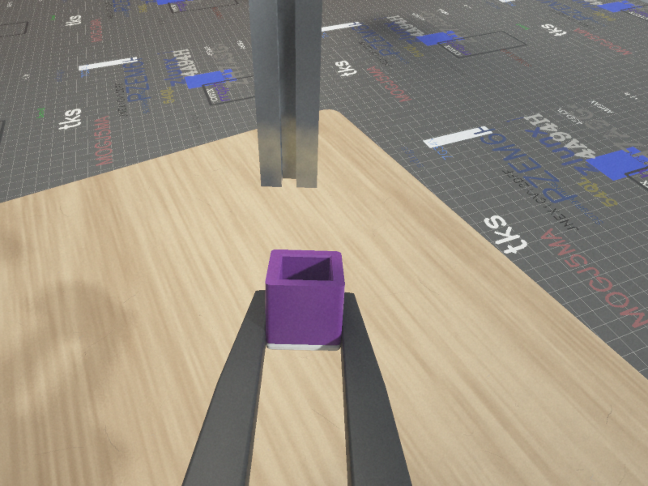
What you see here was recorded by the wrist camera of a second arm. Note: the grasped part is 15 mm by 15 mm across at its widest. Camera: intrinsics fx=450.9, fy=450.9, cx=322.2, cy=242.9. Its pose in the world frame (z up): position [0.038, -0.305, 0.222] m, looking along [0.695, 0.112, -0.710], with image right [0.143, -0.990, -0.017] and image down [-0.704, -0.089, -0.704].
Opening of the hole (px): [305, 266]
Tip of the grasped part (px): [290, 172]
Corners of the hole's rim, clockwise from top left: [282, 254], [329, 256], [331, 279], [279, 278]
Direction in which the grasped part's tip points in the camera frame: [-0.03, 0.75, 0.66]
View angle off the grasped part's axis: 58 degrees
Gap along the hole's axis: 30.4 mm
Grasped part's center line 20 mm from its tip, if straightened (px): [291, 98]
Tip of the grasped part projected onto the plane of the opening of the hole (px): [289, 267]
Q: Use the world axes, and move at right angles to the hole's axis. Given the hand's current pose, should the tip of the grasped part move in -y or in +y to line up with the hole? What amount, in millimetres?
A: 4.9 mm -y
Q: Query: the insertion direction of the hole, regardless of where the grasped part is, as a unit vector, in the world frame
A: [-0.35, 0.01, -0.94]
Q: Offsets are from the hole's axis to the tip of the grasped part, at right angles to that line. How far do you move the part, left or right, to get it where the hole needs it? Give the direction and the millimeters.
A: 5.1 mm right
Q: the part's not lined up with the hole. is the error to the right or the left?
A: to the left
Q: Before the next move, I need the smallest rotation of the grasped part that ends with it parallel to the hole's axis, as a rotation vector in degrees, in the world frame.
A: [-2, 16, 1]
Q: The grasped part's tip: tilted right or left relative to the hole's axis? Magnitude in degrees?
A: 1 degree right
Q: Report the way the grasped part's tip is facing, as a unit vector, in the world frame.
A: [-0.08, 0.04, -1.00]
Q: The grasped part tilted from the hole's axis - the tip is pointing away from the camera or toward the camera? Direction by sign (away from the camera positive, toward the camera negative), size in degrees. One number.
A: +16
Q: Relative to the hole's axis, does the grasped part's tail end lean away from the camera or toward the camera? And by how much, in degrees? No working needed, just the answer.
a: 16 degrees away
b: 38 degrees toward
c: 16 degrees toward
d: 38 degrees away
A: c
